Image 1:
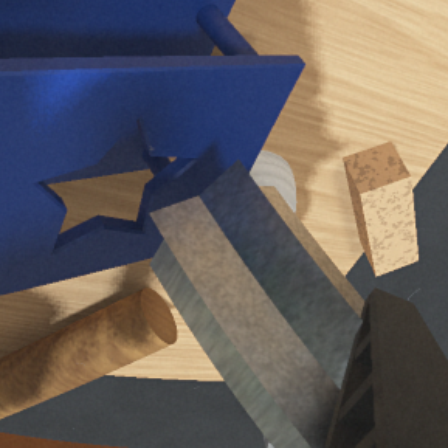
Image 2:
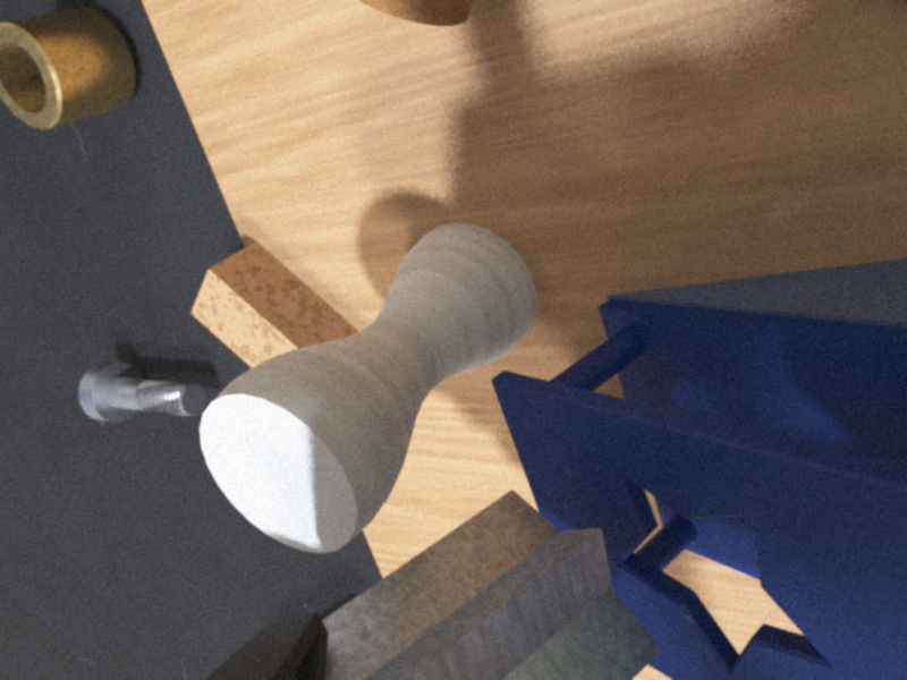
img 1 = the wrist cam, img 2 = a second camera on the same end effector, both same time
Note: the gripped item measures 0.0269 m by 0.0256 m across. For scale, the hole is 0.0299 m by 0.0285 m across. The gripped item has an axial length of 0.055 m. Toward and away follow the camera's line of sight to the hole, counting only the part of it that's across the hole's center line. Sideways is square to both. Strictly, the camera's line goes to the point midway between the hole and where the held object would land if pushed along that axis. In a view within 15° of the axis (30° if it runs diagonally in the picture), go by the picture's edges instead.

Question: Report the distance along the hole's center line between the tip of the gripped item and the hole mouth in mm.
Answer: 8.5 mm
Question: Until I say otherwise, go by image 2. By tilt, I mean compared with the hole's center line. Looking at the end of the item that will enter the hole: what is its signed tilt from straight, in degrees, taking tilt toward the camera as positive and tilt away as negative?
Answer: -3°
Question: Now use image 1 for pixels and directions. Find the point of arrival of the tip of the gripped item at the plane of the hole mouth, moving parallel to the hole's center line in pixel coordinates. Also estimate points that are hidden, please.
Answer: (182, 180)
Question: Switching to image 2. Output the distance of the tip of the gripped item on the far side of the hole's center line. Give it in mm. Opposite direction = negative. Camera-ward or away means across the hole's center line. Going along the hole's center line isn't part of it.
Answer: 9.5
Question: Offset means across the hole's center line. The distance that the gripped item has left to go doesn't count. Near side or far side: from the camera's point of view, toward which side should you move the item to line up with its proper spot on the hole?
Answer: Near side
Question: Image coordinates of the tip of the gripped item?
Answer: (574, 579)
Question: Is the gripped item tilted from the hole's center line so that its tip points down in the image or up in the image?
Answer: Down
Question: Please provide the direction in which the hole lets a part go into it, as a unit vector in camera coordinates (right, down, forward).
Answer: [0.75, -0.47, 0.46]
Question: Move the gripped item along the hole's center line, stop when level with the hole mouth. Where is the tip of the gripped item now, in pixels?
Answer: (616, 541)
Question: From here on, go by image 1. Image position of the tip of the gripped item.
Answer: (207, 215)
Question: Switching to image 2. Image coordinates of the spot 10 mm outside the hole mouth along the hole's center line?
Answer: (649, 631)
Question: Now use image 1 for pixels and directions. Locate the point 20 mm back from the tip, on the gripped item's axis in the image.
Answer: (273, 309)
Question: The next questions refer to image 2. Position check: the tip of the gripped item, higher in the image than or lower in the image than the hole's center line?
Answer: Higher
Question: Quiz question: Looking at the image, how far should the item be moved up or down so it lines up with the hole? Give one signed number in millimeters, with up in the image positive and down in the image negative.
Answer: -10.2 mm
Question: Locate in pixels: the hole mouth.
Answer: (701, 578)
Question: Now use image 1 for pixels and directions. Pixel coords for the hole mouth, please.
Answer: (115, 192)
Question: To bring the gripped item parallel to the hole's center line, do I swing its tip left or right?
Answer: Left
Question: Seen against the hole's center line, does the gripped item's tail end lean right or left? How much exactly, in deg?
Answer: 2 degrees left
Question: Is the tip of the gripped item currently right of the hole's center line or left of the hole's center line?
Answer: Right
